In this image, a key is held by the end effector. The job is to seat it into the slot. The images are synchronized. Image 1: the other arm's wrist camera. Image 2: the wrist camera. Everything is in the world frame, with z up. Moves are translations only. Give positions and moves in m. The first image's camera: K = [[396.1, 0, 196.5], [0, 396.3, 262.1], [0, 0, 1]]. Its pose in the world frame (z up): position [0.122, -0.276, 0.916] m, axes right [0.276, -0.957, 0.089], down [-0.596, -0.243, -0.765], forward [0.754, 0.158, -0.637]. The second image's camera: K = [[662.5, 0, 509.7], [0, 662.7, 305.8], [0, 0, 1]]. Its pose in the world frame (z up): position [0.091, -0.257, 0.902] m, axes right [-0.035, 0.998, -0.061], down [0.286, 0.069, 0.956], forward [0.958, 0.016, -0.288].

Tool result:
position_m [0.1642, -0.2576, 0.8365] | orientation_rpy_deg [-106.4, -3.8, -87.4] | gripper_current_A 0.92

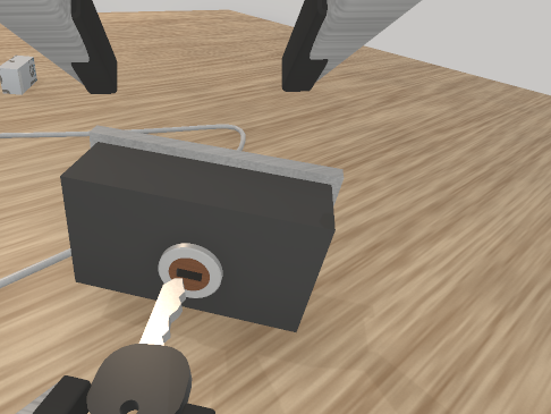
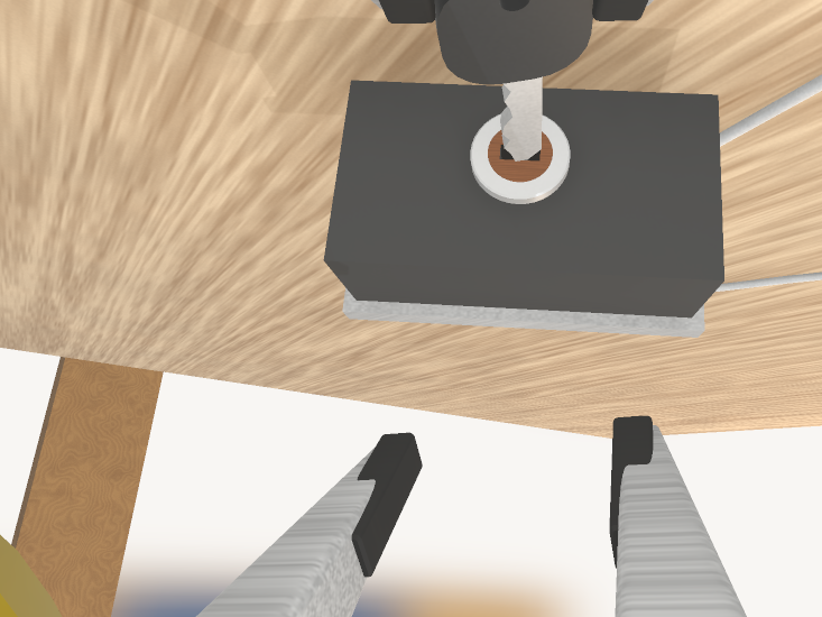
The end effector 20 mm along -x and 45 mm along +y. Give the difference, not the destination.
[-0.0200, 0.0450, 0.0000]
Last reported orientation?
[-106.4, -3.8, -87.4]
